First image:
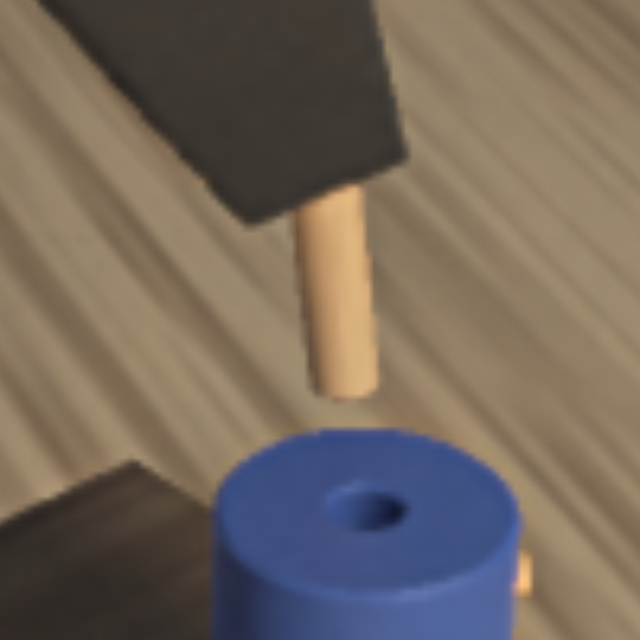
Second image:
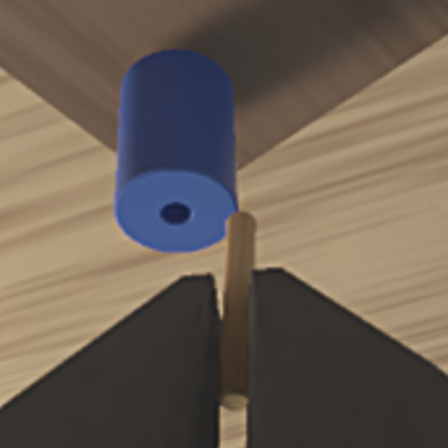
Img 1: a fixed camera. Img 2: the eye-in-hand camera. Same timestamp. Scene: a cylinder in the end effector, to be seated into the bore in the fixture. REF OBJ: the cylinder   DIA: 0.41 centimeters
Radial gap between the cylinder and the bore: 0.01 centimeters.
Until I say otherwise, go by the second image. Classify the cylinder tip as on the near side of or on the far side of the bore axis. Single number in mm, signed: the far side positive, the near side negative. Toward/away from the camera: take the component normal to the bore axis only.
-1
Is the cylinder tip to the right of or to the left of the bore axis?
Right
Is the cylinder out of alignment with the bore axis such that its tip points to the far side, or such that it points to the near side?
Far side
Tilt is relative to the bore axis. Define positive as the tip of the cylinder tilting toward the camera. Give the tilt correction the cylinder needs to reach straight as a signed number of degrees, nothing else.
7
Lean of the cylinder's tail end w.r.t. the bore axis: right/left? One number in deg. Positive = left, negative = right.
3
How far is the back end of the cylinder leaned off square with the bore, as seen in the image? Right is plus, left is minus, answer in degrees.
-3°
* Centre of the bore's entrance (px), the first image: (366, 506)
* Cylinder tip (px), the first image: (345, 386)
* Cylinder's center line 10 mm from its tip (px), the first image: (329, 244)
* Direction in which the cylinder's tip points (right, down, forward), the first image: [0.13, 0.78, 0.61]
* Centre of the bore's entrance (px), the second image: (176, 214)
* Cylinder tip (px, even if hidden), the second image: (241, 220)
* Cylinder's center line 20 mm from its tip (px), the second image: (237, 321)
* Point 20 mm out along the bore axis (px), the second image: (175, 326)
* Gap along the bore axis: 2 mm
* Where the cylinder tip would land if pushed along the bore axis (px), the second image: (241, 208)
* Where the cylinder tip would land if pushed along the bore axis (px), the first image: (344, 420)
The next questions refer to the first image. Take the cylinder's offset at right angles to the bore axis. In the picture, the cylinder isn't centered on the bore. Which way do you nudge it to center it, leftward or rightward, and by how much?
Rightward, 1 mm
